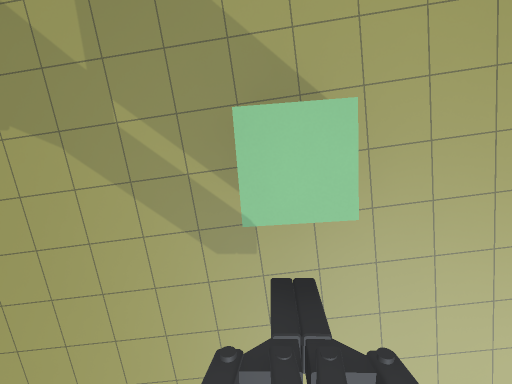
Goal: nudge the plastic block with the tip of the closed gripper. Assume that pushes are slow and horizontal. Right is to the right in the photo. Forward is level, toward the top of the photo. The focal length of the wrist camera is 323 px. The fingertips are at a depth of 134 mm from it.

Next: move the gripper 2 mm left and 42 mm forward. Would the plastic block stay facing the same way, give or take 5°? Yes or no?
Yes
